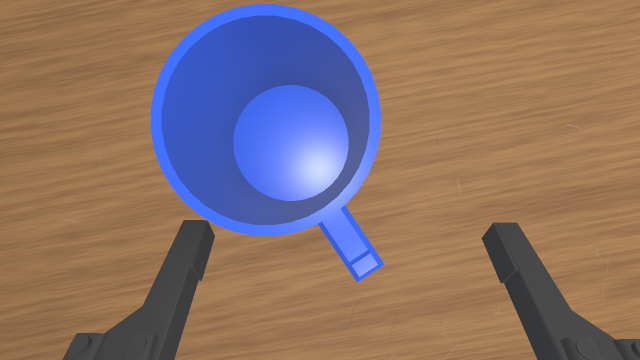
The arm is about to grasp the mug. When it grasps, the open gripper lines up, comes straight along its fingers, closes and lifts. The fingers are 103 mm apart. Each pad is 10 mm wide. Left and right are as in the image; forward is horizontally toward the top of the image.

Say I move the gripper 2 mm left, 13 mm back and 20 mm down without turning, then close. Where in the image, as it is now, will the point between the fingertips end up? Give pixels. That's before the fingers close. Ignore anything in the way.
[340, 248]

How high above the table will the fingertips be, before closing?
39 mm

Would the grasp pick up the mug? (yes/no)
yes
